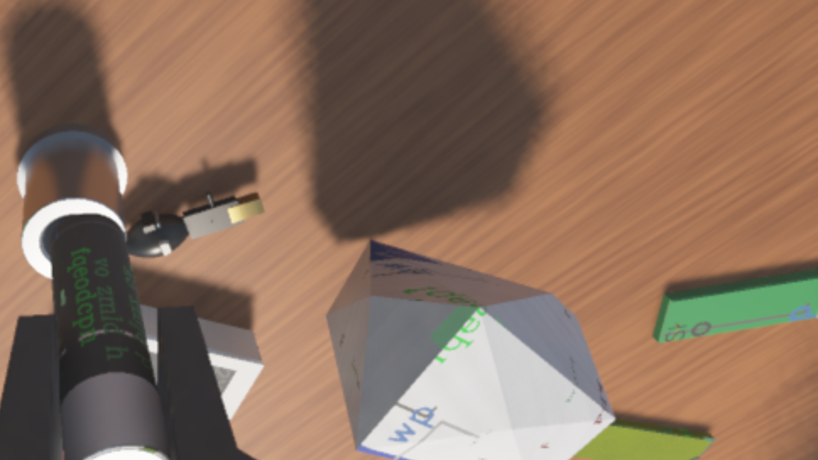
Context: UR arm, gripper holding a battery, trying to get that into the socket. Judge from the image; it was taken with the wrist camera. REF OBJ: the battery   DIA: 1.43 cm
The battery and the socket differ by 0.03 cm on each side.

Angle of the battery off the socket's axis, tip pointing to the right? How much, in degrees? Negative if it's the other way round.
-3.0

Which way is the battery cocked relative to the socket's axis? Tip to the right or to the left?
left

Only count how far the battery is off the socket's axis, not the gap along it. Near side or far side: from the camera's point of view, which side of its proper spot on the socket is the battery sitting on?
Near side

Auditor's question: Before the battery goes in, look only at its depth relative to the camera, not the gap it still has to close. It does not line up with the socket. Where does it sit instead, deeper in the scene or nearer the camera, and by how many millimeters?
Nearer the camera, 23.1 mm

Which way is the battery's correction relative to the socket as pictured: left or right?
Left

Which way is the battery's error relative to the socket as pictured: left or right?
Right
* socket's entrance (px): (74, 242)
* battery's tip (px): (87, 242)
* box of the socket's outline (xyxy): [42, 216, 106, 267]
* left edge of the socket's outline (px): (42, 243)
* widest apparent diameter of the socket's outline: 64 px
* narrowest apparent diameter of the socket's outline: 51 px
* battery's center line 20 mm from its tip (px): (98, 318)
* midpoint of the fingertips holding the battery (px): (108, 357)
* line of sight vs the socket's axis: 38.2°
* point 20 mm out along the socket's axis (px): (76, 301)
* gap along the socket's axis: 29.6 mm
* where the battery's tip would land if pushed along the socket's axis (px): (82, 157)
